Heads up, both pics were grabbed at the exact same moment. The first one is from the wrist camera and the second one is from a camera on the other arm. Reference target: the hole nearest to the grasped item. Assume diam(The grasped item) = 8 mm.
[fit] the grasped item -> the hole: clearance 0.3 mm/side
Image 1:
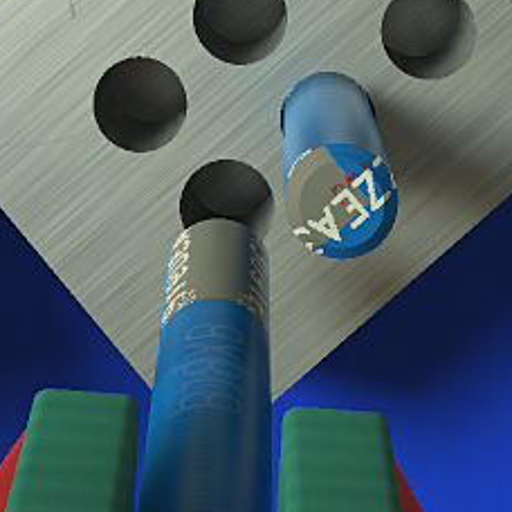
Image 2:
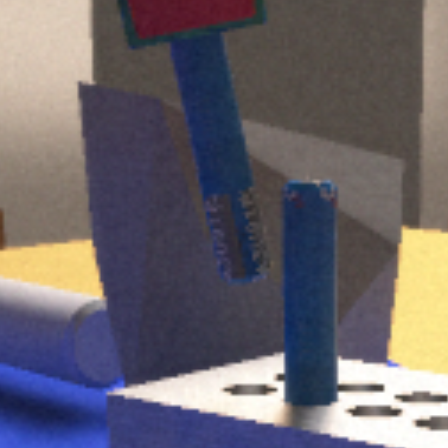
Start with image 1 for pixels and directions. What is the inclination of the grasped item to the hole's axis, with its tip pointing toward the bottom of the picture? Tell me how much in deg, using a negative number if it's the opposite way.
-11.5

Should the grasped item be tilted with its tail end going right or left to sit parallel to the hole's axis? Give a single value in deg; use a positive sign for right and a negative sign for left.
-0.7

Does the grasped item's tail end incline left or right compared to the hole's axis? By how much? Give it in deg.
right, 0.7 degrees
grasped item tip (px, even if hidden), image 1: [219, 260]
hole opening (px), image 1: [227, 207]
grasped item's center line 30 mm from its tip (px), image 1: [206, 490]
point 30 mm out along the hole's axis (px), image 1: [212, 306]
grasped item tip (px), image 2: [247, 279]
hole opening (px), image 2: [250, 389]
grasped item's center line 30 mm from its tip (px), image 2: [204, 80]
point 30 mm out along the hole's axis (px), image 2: [247, 195]
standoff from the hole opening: 17 mm
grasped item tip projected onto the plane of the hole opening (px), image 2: [249, 389]
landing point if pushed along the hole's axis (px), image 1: [227, 209]

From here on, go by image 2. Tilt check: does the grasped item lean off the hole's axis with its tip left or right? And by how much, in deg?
right, 11.3 degrees
